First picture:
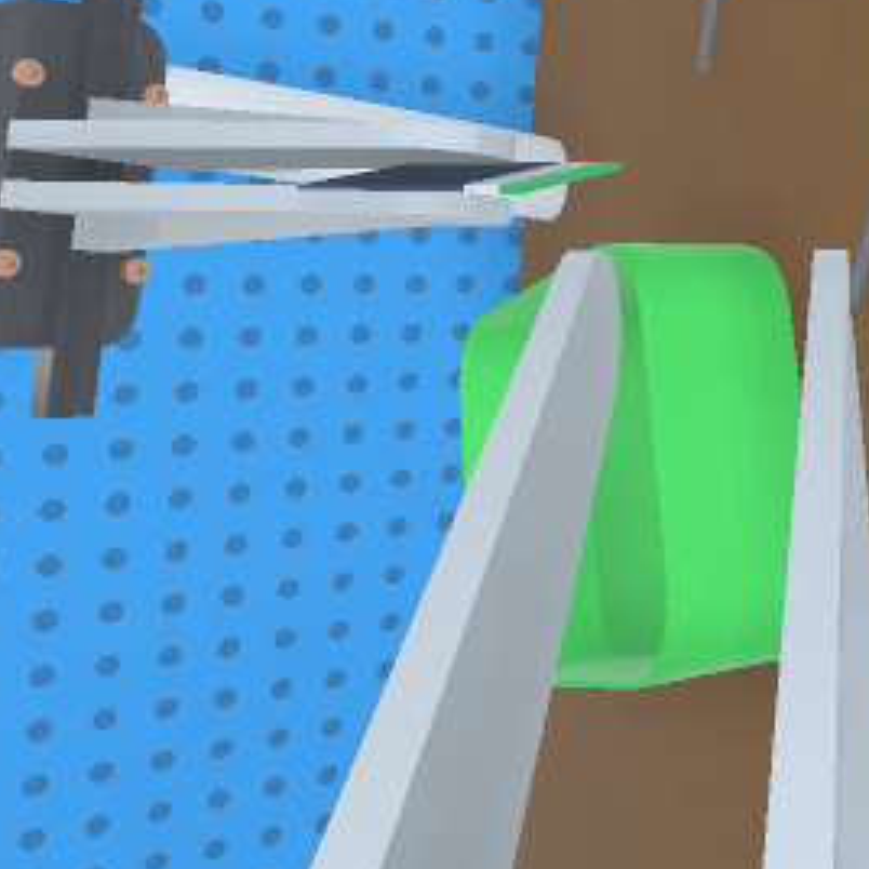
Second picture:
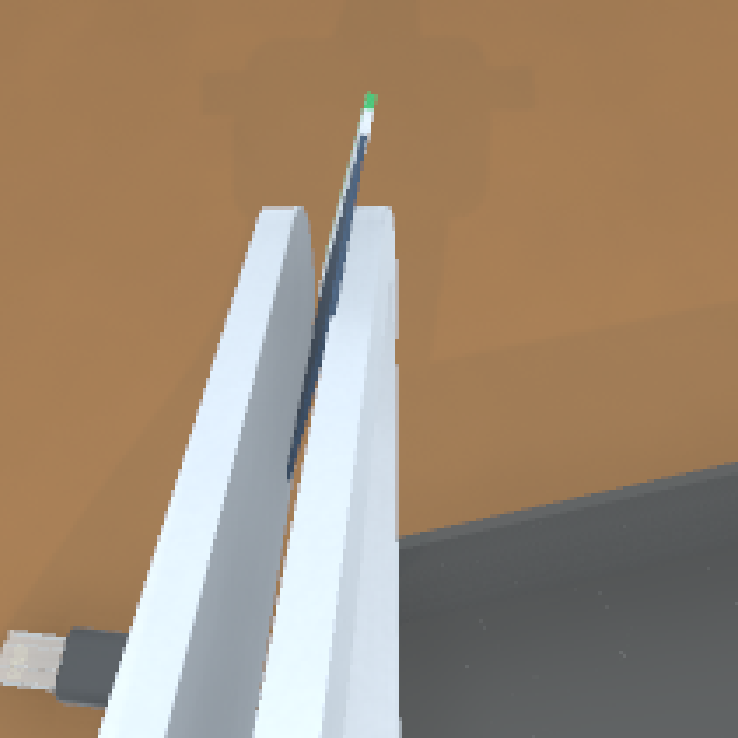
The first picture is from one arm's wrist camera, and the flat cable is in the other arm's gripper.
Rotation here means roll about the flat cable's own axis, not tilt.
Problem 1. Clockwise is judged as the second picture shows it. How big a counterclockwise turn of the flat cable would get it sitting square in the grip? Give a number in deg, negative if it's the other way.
16

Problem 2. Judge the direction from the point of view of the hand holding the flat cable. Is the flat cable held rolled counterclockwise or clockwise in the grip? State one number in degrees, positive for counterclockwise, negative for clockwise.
-16

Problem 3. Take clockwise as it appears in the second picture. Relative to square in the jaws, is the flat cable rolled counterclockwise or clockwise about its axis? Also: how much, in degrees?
16° clockwise

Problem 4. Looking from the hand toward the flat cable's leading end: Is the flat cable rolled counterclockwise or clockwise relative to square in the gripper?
Clockwise
